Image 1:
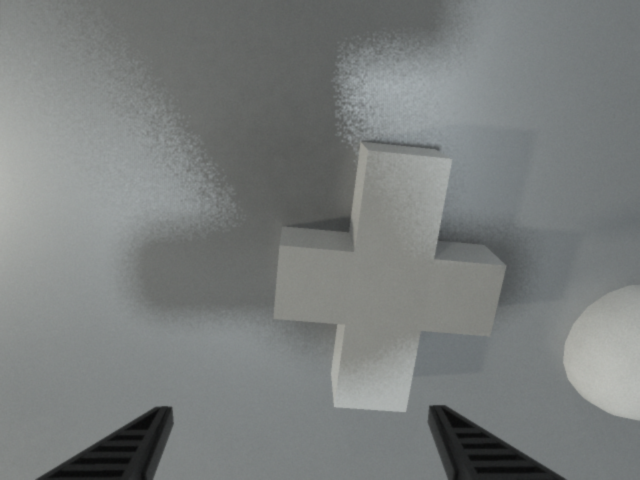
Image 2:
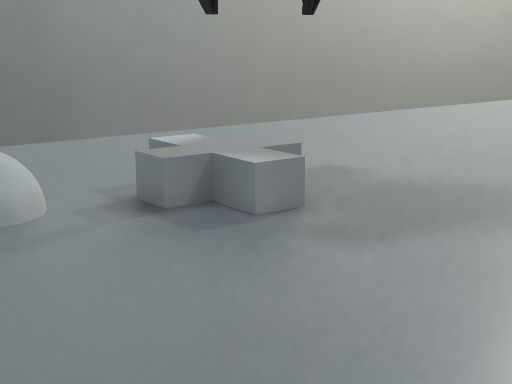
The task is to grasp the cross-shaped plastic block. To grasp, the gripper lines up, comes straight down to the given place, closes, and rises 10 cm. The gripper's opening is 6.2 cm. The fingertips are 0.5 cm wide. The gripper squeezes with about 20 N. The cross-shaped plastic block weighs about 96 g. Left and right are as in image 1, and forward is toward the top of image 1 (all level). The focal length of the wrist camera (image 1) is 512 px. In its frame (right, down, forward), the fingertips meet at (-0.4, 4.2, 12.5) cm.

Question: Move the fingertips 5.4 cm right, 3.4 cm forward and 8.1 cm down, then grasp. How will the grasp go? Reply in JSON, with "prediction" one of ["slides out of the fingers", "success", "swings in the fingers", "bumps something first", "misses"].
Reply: {"prediction": "bumps something first"}

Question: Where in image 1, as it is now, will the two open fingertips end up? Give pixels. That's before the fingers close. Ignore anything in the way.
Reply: (364, 198) and (526, 200)

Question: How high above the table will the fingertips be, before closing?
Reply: 0.8 cm

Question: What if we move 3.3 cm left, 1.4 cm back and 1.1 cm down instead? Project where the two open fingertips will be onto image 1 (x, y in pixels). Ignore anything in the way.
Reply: (63, 435) and (294, 434)

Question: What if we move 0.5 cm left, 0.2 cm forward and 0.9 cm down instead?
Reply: (161, 386) and (401, 385)

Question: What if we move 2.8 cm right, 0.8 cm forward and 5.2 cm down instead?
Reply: (294, 296) and (477, 296)

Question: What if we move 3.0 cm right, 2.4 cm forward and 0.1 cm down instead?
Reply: (295, 319) and (559, 319)
